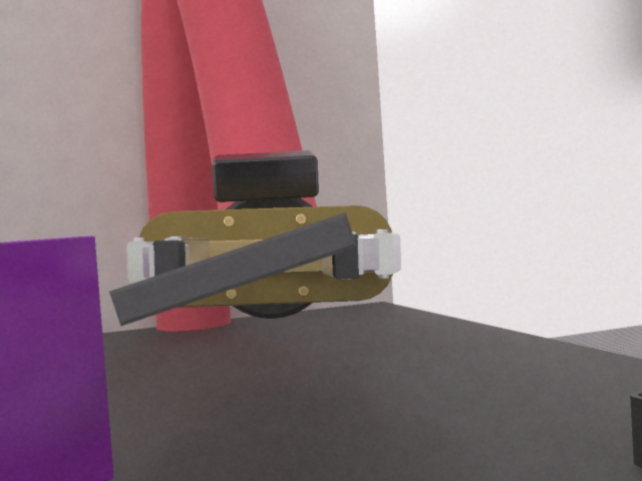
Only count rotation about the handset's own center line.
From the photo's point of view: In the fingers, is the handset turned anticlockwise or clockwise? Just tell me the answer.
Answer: Anticlockwise
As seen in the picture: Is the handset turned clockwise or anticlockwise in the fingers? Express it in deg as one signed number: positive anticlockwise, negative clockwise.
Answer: +17
